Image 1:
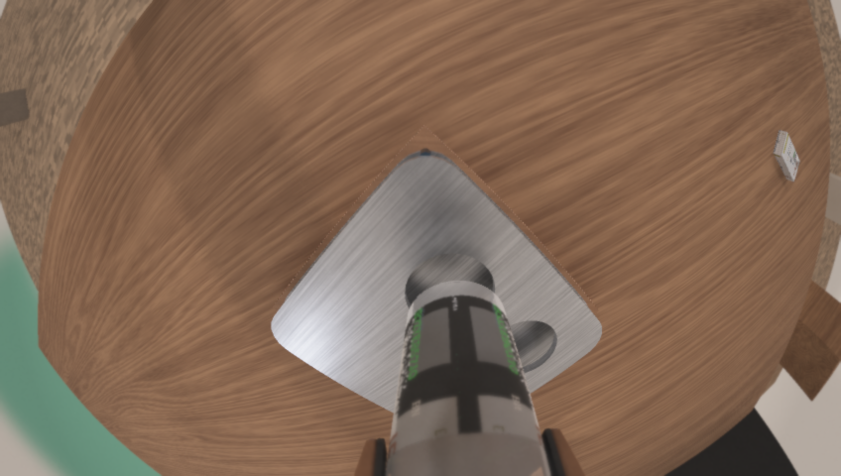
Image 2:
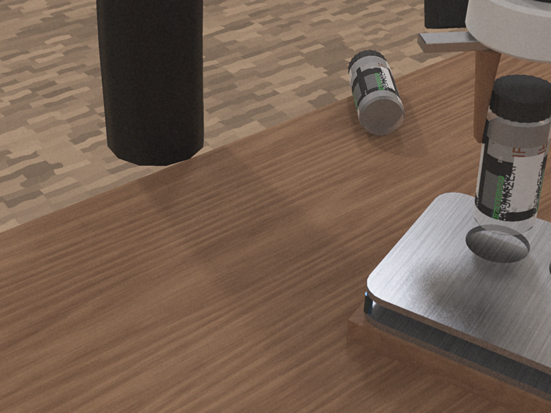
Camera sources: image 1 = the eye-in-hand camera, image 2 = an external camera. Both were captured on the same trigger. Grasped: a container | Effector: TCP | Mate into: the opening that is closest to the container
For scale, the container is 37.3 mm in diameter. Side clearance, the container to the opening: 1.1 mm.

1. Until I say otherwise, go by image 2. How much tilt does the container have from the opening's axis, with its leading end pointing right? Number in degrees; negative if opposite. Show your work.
Leading end at [503, 219]
50 mm back along its center line: [514, 148]
If it were straight, that would be at [518, 149]
The difference has a component of 3.5 px left
At about 1.78 px/mm, that's 3.5 / 1.78 = 2.0 mm
Its back end leans asin(2.0 / 50) = 2° that way, so its leading end points right
Answer: 2
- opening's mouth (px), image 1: [450, 294]
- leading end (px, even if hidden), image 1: [456, 319]
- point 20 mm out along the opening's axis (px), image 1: [454, 323]
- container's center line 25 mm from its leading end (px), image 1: [460, 366]
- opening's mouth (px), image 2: [497, 243]
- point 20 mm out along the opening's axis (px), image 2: [502, 217]
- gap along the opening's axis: 18.1 mm
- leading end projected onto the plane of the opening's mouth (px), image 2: [498, 242]
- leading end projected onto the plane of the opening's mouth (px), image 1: [452, 293]

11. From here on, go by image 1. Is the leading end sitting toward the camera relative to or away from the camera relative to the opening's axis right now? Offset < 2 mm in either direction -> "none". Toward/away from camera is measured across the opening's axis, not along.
none
